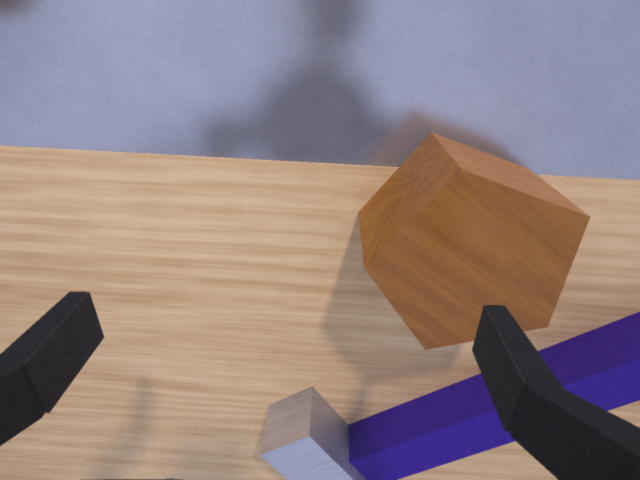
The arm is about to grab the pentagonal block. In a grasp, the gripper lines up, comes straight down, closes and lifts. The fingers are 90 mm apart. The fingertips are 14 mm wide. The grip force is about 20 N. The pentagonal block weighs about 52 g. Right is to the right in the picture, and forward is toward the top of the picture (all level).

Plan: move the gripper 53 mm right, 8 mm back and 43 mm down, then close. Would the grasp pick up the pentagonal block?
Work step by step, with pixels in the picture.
Open fingertips: (323, 255) and (592, 263)
Their height above the table: 16 mm
Way in: clear.
The fingers overlap it by 21 mm from their tips.
Width at the pads: 54 mm
Once gripped, the pads press on it about 20° from head-on.
Weight: about 52 g
Center of mass: (458, 240), 9 mm horizontally from the middle of where it's gripped
The pads can hold that.
Answer: Yes.

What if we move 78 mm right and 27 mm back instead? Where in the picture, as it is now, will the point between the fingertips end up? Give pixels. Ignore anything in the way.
(584, 407)

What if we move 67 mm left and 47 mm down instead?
(106, 226)

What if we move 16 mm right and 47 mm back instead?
(347, 448)

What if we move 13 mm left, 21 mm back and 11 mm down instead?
(246, 352)
